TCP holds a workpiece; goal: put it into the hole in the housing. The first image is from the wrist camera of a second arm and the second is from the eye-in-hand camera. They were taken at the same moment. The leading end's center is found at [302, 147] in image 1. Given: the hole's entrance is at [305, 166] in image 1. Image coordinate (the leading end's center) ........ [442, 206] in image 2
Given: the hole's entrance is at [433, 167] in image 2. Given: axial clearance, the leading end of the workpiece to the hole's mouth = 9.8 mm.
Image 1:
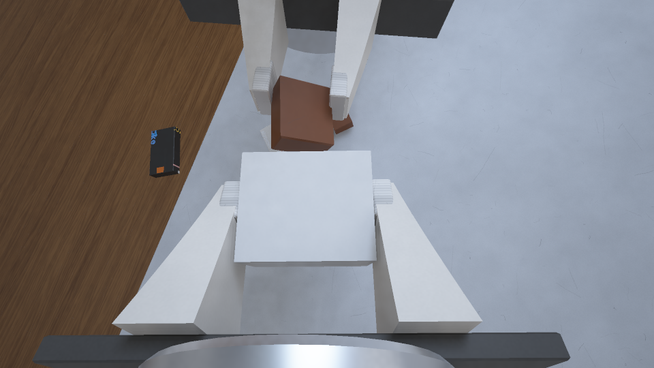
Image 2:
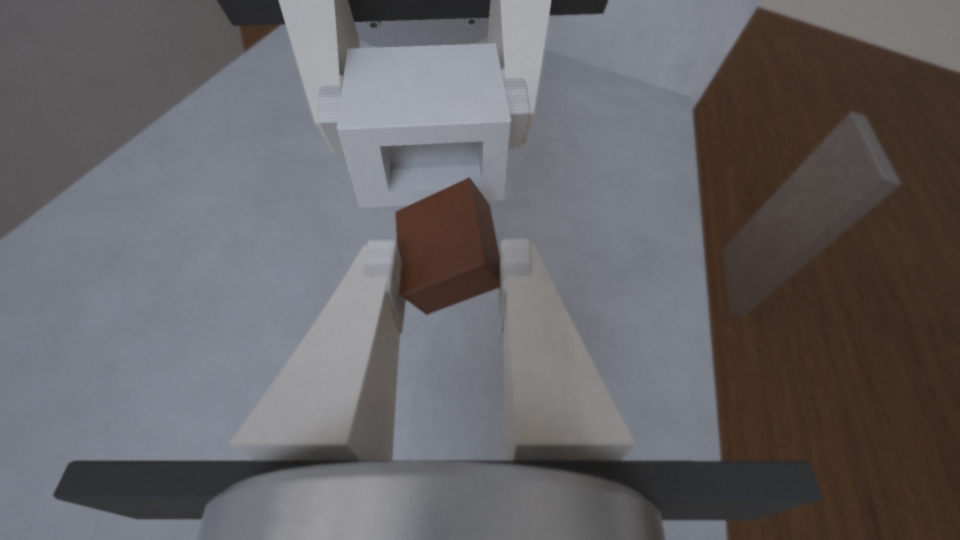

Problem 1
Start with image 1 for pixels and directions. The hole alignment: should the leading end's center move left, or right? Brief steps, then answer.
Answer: Leading end at [302, 147], hole at [305, 166]
Gap along the axis ≈ 9.8 mm
Pushed straight in, it lands at [302, 170]
Its miss has a component of 3.4 px left
Scale that way ≈ 2.61 px/mm
Offset = 3.4 / 2.61 = 1.3 mm
So: right
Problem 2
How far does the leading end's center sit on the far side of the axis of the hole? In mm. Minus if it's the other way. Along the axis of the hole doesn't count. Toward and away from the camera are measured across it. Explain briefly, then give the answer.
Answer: Image 1: leading end at [302, 147], hole at [305, 166]
Image 2: leading end at [442, 206], hole at [433, 167]
Let g be the gap along the axis, d the offset away from image 1's camera, and s the offset to the right in image 1
s ≈ -1.3 mm
In image 1 it looks 7.3 mm out along the axis: 0.93 g - 0.36 d = 7.3
In image 2 it looks 10.1 mm out along the axis: 0.67 g + 0.74 d + 0.09 s = 10.1
Solving: g = 9.8 mm, d = 5.0 mm
So: 5.0
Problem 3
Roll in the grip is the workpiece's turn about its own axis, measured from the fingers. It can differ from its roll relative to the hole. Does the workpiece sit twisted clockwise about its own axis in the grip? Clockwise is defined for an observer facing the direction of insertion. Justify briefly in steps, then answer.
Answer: Across its leading end, its midline runs from [277, 143] to [326, 151]
Square in the fingers, that would run from [276, 149] to [329, 146]
So it's rolled about 26° counterclockwise
So: no
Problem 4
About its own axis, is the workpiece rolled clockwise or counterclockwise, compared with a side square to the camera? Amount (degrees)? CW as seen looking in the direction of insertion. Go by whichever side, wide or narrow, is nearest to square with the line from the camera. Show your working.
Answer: Across its leading end, its midline runs from [277, 143] to [326, 151]
Square to the camera, that would run from [275, 148] to [329, 147]
So it's rolled about 23° counterclockwise
So: counterclockwise, 23°
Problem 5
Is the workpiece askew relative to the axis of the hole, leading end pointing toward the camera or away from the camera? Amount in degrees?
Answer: 0°
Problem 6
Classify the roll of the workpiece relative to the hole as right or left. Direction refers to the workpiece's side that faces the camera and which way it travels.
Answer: right
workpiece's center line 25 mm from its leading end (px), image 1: [300, 93]
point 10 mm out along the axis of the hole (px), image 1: [306, 142]
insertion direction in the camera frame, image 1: [0.01, 0.96, -0.29]
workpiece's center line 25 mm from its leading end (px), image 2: [452, 283]
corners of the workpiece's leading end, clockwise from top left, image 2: [398, 210], [468, 177], [486, 202], [420, 231]
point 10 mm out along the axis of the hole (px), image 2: [435, 194]
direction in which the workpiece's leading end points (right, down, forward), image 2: [-0.13, -0.82, 0.56]
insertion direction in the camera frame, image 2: [-0.09, -0.82, 0.56]
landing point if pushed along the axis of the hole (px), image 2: [441, 180]
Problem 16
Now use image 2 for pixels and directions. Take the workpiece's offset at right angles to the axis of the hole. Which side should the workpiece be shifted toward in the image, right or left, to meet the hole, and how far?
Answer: Left, 1.9 mm
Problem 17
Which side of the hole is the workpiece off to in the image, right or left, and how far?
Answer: Right, 1.9 mm
